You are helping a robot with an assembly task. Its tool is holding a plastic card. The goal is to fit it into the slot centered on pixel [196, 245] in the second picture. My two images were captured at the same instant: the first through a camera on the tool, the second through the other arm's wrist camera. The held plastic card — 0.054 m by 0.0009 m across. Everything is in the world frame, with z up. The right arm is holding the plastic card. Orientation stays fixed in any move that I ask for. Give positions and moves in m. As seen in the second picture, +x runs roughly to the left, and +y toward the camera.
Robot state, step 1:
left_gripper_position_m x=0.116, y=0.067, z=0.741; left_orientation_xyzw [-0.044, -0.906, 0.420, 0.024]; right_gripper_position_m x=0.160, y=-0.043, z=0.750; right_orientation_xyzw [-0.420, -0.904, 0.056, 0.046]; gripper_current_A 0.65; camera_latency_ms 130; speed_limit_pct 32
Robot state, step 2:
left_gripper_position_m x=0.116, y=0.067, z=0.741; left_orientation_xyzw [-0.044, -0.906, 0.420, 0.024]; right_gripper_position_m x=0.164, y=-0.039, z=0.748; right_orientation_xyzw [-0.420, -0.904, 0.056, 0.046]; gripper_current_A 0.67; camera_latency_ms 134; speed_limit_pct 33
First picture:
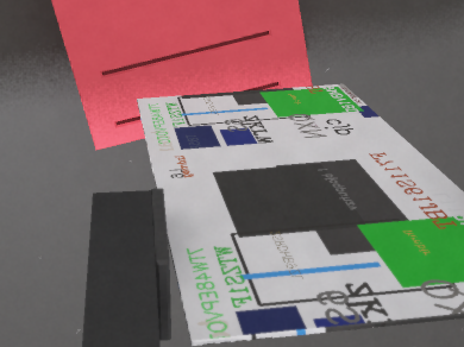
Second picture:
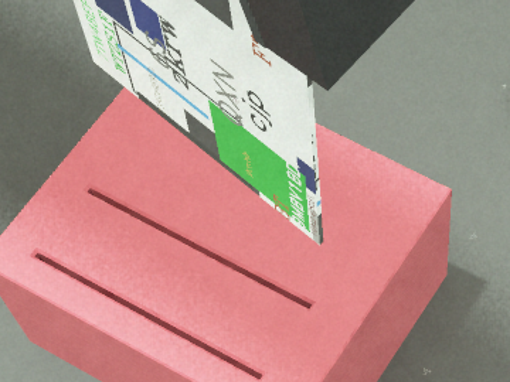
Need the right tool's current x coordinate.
0.164
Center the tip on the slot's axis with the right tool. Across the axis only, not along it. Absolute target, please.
x=0.172, y=-0.045, z=0.748
